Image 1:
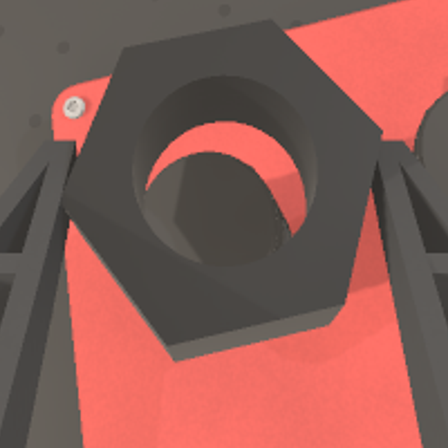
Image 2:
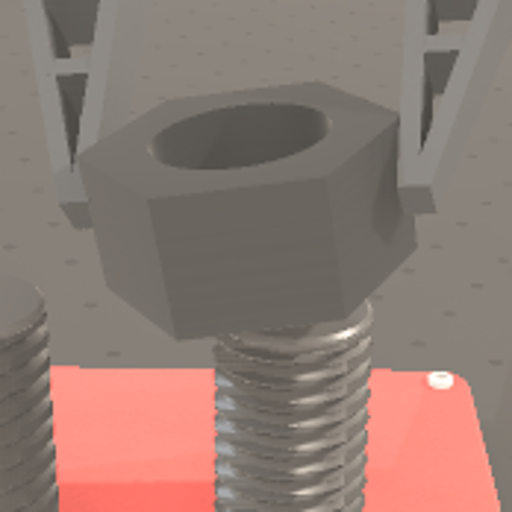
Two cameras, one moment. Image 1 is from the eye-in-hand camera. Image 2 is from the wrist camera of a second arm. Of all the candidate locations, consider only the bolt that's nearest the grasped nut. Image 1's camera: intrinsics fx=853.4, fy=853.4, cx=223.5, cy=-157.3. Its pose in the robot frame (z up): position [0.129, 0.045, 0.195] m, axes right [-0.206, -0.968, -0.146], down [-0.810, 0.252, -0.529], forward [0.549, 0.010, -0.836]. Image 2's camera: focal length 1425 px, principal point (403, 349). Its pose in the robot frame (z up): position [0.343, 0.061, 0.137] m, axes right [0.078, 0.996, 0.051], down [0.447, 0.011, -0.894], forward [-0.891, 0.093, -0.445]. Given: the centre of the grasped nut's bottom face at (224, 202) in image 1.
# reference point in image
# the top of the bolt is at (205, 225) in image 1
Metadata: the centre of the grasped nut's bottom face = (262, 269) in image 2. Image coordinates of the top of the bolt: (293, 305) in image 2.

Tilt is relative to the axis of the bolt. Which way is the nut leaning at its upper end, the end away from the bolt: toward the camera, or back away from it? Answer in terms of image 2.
Toward the camera
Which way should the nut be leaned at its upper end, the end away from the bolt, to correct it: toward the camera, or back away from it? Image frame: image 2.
Back away from it
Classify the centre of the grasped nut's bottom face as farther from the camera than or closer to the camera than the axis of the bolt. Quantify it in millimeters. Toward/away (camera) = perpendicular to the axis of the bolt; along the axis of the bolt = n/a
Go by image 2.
Closer, 1.4 mm
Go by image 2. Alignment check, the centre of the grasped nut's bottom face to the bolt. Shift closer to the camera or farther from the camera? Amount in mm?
Farther, 1.4 mm
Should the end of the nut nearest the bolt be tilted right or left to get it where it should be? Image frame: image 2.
left
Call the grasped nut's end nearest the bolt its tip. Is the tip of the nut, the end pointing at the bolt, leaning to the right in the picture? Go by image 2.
Yes
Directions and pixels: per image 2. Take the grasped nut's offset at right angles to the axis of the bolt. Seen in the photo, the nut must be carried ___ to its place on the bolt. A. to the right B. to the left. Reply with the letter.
A
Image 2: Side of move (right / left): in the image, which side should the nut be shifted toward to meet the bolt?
Right
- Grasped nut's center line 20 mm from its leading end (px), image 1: (224, 165)
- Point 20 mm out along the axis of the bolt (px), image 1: (181, 203)
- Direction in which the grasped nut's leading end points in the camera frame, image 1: [0.00, 0.59, 0.81]
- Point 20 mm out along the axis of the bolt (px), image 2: (296, 175)
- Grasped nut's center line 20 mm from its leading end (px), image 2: (240, 137)
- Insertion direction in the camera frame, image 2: [-0.05, 0.89, 0.44]
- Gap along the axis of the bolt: 6.3 mm
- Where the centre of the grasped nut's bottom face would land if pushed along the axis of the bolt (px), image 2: (262, 309)
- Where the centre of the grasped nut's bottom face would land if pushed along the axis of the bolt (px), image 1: (230, 209)
